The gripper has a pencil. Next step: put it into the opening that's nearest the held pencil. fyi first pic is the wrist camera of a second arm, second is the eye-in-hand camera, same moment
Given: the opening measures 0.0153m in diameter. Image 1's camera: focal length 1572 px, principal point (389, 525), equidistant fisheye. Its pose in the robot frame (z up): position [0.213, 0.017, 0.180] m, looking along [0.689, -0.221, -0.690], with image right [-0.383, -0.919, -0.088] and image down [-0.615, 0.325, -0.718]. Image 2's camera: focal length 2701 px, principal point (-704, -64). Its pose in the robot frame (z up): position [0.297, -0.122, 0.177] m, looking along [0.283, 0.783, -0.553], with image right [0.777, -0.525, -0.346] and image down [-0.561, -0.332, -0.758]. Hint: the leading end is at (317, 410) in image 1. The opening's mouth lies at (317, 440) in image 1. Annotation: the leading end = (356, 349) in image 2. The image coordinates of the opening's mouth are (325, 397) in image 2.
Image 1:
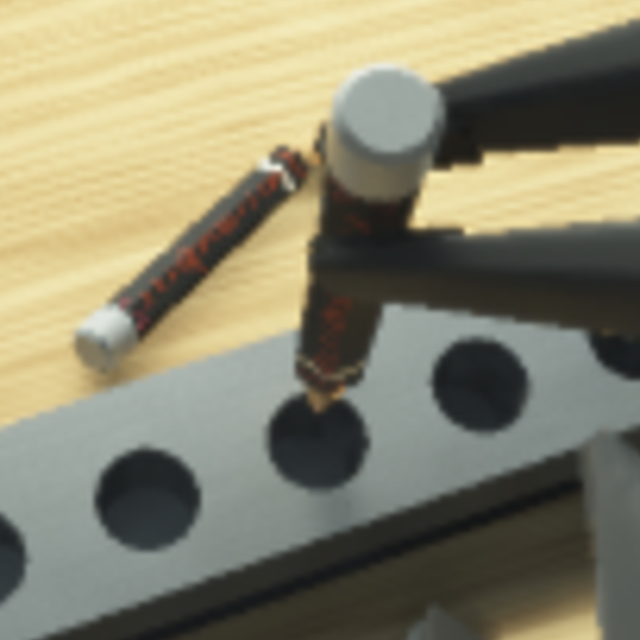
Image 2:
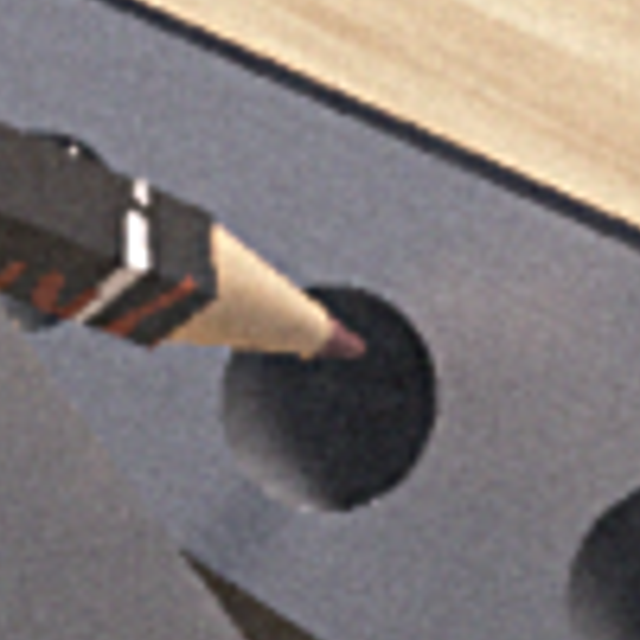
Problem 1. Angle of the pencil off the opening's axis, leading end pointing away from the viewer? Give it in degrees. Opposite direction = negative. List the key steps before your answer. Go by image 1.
If it were straight, the pencil would be seen about 19° from end-on
It's seen about 17° from end-on
Its back end leans 19 - 17 = 2° toward the viewer, so its leading end points away from the viewer
So: 2
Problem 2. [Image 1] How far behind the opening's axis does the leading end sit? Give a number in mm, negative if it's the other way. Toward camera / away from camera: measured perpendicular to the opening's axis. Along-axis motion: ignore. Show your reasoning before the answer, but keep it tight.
Image 1: leading end at (317, 410), opening at (317, 440)
Image 2: leading end at (356, 349), opening at (325, 397)
Let g be the gap along the axis, d the offset away from image 1's camera, and s the offset to the right in image 1
s ≈ -1.5 mm
In image 1 it looks 4.1 mm out along the axis: 0.3 g + 0.95 d + 0.01 s = 4.1
In image 2 it looks -0.7 mm out along the axis: 0.49 g - 0.65 d - 0.58 s = -0.7
Solving: g = 1.8 mm, d = 3.8 mm
So: 3.8
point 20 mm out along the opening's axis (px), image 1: (333, 397)
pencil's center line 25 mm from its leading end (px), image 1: (330, 356)
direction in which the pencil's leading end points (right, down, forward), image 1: [-0.11, 0.21, 0.97]
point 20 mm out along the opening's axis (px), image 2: (164, 336)
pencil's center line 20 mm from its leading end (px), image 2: (182, 279)
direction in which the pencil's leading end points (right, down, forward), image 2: [0.76, 0.30, 0.58]
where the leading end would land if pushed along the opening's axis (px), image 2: (369, 354)
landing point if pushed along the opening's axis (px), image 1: (316, 413)
